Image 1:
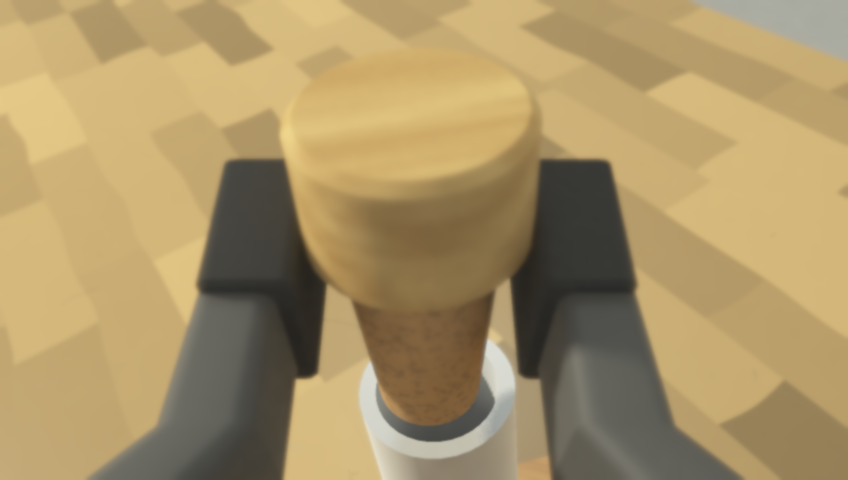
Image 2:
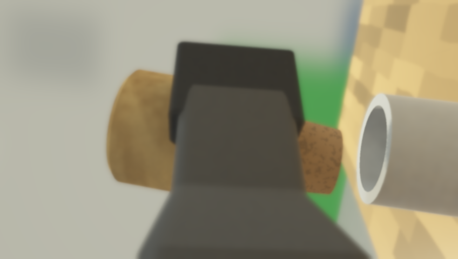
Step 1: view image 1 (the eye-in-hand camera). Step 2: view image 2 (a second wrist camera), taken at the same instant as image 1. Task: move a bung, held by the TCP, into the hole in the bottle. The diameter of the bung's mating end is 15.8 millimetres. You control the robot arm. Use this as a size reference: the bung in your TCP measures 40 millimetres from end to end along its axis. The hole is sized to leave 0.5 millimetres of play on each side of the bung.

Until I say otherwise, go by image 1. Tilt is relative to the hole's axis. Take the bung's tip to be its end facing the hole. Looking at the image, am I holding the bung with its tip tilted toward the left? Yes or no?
Yes
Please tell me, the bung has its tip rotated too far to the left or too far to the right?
Too far to the left.
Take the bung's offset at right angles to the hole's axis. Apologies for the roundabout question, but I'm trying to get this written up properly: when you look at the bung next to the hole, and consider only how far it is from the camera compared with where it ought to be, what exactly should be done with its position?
Move it farther from the camera
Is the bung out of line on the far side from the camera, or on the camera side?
On the camera side, 4 mm.
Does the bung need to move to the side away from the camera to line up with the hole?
Yes
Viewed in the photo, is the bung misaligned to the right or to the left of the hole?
Left
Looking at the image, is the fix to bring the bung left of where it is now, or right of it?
The fix is to bring it right.
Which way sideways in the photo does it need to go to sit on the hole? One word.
right
